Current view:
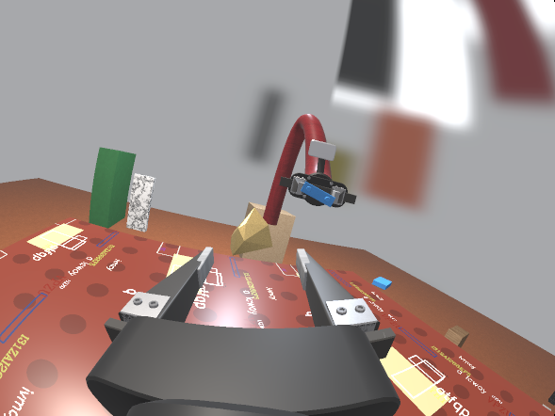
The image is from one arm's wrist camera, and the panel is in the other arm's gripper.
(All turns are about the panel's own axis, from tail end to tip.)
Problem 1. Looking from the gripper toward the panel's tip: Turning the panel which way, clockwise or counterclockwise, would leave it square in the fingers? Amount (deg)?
14 deg clockwise
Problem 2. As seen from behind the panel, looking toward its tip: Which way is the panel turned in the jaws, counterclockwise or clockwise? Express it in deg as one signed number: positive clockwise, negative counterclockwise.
-14
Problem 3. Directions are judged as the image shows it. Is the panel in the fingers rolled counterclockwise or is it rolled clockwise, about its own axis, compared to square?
Clockwise
